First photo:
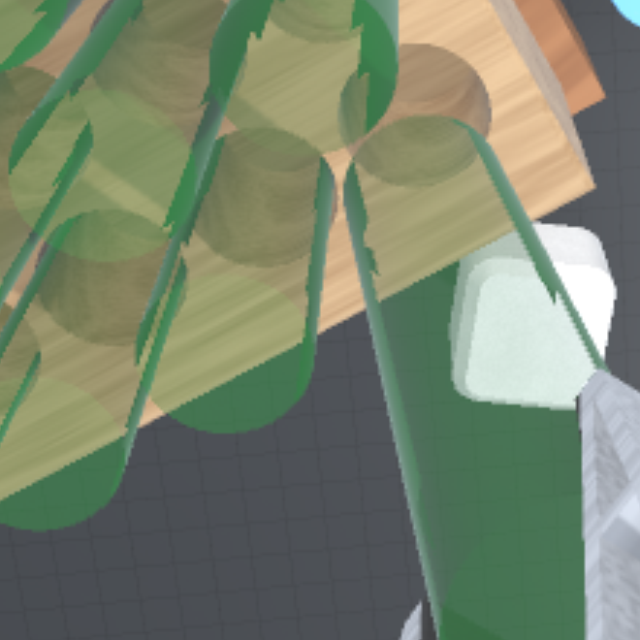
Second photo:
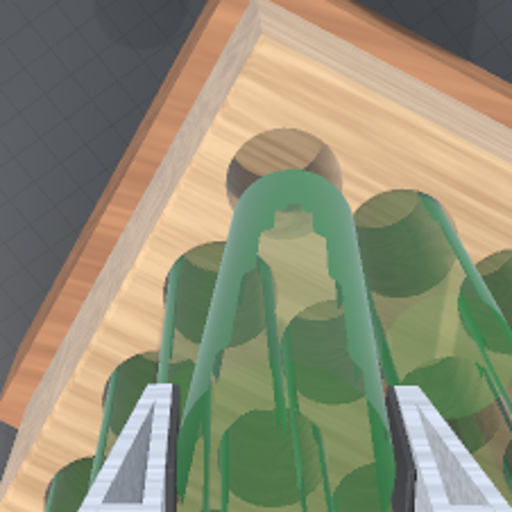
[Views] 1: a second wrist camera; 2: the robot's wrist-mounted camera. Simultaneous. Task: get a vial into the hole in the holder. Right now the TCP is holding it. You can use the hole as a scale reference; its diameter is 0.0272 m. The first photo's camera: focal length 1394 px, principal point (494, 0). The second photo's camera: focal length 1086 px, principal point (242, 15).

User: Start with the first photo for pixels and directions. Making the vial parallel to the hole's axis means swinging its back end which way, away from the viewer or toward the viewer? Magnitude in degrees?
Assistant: 0°

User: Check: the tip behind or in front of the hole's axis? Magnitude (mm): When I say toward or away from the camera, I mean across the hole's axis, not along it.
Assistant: Behind, 0.6 mm

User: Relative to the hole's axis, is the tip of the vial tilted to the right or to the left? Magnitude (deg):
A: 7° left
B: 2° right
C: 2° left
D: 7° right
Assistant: A

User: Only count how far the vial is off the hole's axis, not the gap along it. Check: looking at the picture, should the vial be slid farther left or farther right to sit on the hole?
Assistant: Farther left

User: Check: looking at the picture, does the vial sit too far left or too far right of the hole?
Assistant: Too far right

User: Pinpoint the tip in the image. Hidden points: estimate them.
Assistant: (422, 188)

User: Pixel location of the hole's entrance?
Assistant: (414, 116)

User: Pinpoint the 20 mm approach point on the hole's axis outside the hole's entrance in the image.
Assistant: (416, 159)

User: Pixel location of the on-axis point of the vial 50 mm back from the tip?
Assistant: (480, 346)

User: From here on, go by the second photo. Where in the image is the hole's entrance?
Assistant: (284, 184)

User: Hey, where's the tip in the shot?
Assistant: (292, 228)

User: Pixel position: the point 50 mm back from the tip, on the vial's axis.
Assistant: (289, 315)

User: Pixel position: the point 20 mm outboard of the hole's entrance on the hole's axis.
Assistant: (289, 215)

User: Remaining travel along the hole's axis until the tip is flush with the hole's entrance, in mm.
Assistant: 30.4 mm

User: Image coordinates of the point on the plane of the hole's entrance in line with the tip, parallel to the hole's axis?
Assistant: (284, 179)

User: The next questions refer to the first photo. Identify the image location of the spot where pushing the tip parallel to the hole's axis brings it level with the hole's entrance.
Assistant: (420, 119)
